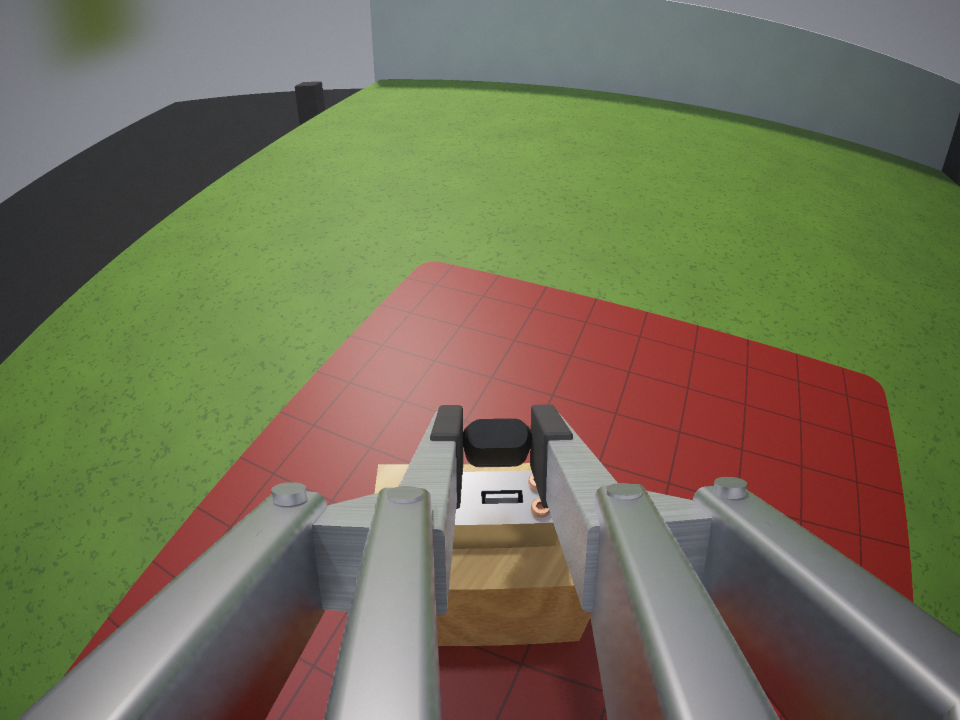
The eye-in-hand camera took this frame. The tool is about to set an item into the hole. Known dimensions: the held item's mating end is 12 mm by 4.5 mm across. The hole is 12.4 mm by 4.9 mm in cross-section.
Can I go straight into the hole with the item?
No. Tilt the item's tail end 29° away from the camera, pivoting on its tip. Shift the item 2.3 mm right and 2.1 mm toward the camera. Then slide it straight in.
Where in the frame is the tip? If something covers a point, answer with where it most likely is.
(495, 459)
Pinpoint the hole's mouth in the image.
(502, 496)
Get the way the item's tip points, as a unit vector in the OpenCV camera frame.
[0.02, 0.34, 0.94]
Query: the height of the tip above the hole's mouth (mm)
15.3
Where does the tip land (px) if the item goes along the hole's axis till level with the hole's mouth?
(494, 490)
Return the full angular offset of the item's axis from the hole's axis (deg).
29
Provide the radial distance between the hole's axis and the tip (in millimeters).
3.1
